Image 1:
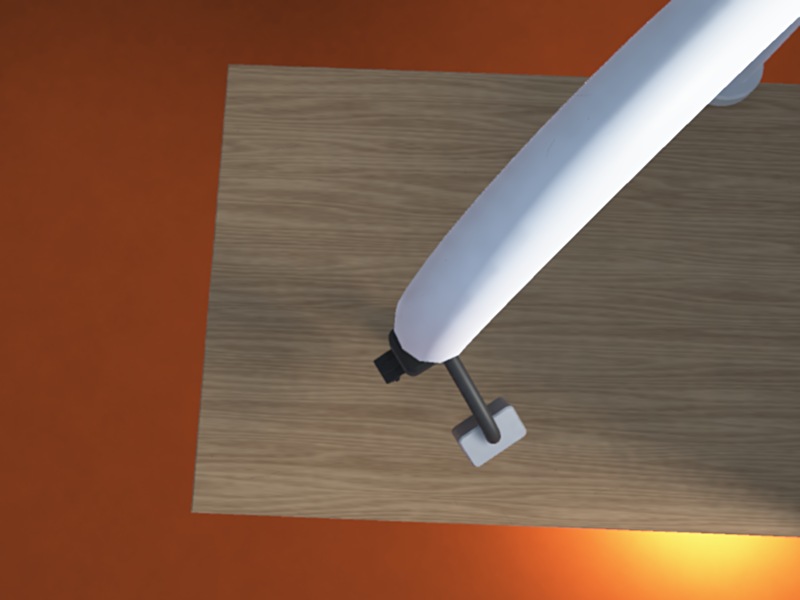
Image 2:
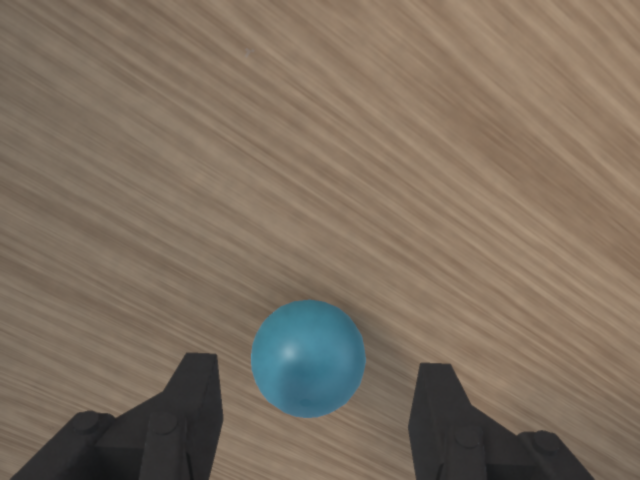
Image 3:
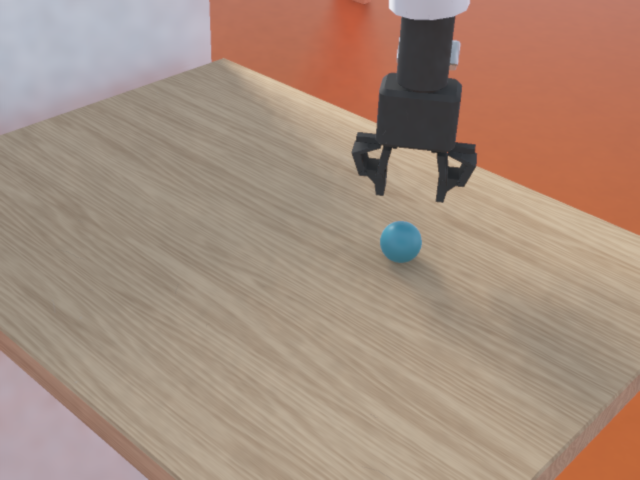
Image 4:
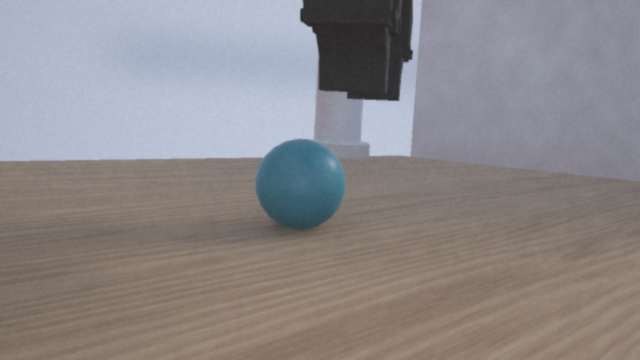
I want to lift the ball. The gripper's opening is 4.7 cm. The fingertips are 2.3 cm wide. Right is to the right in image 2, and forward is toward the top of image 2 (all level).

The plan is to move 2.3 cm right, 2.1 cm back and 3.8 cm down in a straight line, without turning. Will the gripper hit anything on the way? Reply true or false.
true
